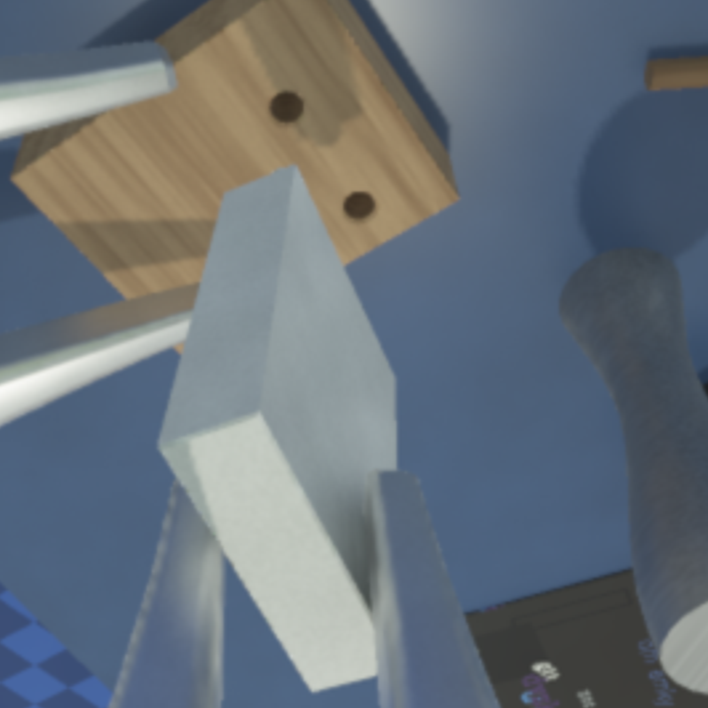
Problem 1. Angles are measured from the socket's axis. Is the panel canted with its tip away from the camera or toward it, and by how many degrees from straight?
Tip away from the camera, 7.6°

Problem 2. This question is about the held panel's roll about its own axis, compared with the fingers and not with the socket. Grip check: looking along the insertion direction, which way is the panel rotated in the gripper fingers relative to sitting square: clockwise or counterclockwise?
Counterclockwise

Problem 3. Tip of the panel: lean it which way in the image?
Left

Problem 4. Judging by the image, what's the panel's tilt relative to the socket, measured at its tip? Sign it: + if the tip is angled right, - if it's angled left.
4.0°

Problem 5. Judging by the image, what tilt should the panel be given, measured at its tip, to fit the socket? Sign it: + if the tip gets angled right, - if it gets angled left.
-4.0°

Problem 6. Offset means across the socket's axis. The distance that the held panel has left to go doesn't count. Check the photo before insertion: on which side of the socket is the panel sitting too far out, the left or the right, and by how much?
The left, 2.4 mm

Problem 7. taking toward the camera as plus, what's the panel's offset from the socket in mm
+2.8 mm

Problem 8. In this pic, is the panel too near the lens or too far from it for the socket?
Too near

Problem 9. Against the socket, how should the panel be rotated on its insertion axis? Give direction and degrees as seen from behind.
Anticlockwise 9.8°

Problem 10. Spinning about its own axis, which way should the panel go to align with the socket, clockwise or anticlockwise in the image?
It should go anticlockwise.
